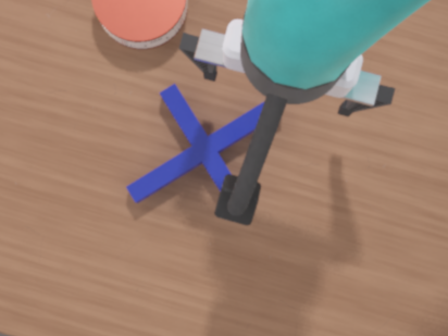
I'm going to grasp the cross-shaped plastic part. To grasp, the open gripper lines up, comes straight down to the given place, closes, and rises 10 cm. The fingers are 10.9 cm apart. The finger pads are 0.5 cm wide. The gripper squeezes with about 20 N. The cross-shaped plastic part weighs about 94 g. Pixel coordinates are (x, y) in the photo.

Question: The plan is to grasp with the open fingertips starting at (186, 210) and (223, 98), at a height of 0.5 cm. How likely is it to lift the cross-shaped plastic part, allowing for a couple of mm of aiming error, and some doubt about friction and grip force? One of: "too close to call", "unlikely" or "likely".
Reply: likely
